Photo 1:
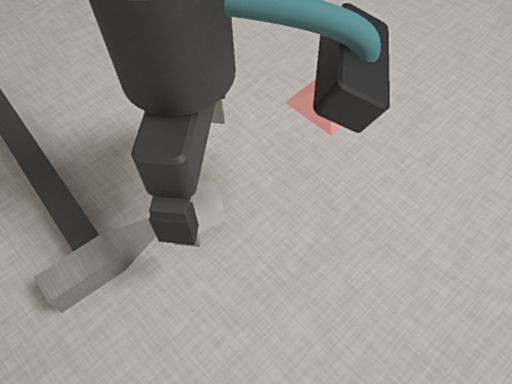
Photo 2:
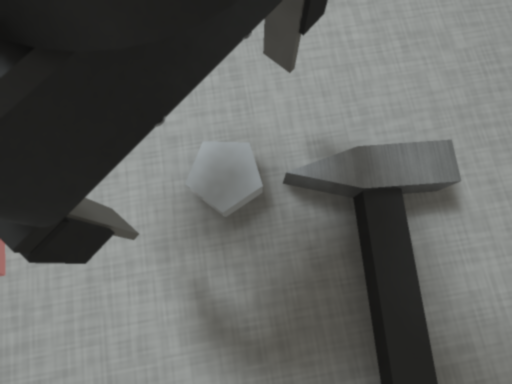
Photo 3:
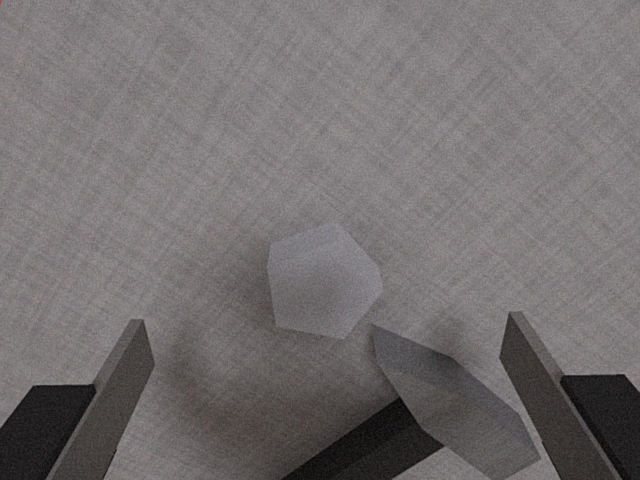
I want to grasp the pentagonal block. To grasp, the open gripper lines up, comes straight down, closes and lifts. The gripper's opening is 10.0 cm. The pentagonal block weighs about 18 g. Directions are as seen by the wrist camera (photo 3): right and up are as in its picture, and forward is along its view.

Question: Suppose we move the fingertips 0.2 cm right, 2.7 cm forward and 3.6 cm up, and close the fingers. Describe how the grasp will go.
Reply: A finger catches its edge, and pushes it aside.
